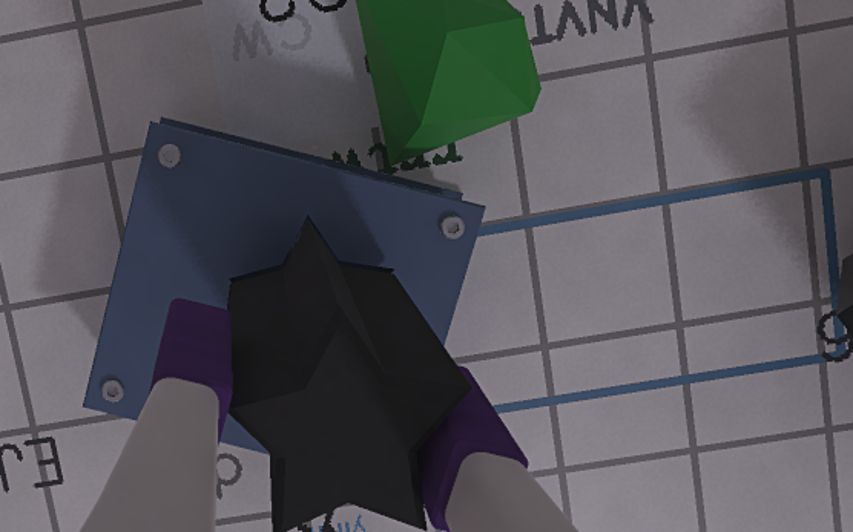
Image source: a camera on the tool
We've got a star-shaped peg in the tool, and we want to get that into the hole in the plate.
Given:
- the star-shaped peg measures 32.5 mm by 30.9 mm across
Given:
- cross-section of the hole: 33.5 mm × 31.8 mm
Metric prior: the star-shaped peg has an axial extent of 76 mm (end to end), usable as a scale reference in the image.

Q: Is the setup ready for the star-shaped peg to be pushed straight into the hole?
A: Yes. It's lined up and straight, so slide it straight in.
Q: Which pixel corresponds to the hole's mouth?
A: (312, 300)
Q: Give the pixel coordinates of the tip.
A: (312, 303)
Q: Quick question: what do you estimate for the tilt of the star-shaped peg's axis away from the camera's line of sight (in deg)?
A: 13
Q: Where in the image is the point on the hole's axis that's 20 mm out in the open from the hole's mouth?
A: (318, 324)
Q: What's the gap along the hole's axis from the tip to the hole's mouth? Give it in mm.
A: Unclear from nearly end-on: probably 0 to 14 mm. A look from the side would help.
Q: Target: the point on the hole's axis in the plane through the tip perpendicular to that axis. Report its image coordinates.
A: (313, 302)
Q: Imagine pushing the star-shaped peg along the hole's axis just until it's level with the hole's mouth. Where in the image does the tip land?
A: (312, 301)
